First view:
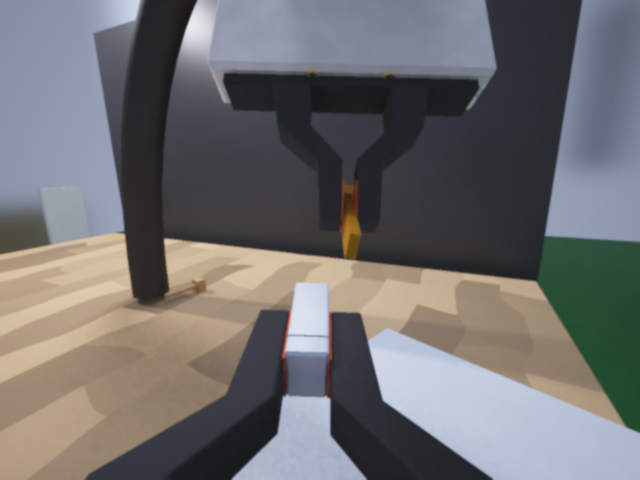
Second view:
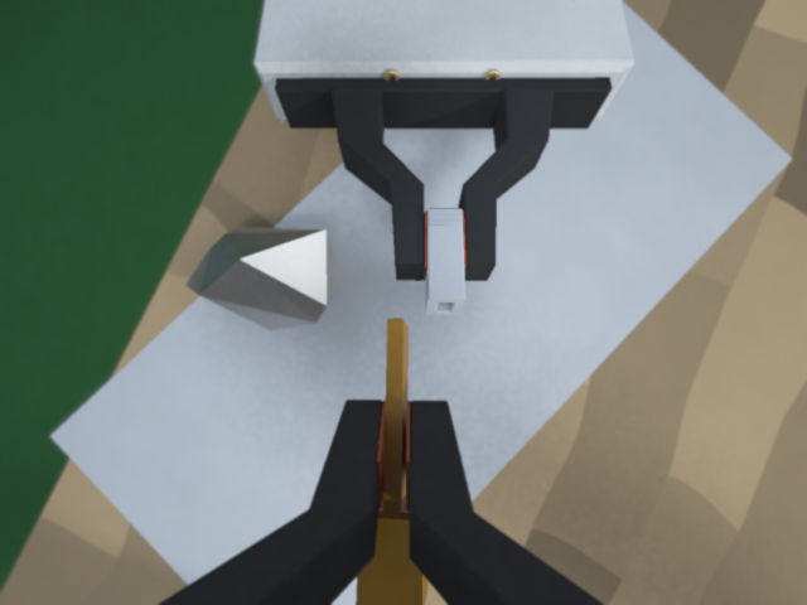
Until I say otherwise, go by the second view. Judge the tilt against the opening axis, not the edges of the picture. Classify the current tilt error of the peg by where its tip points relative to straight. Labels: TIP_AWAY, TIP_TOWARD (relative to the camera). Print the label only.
TIP_TOWARD

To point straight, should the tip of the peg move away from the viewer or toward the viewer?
away

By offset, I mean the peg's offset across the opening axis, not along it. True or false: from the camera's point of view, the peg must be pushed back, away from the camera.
True

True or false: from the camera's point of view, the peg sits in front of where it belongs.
True

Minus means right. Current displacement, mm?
12 mm
